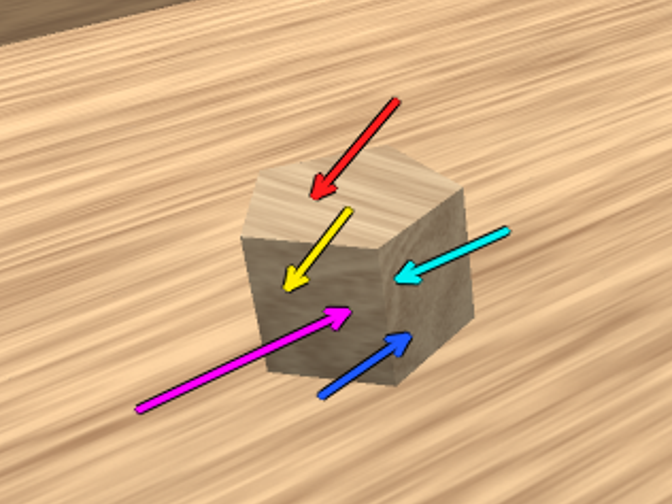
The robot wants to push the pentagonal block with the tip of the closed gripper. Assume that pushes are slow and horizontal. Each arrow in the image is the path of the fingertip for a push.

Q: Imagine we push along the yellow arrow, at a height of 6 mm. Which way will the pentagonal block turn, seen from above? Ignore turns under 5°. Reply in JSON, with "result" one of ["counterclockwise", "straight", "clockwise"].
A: {"result": "counterclockwise"}
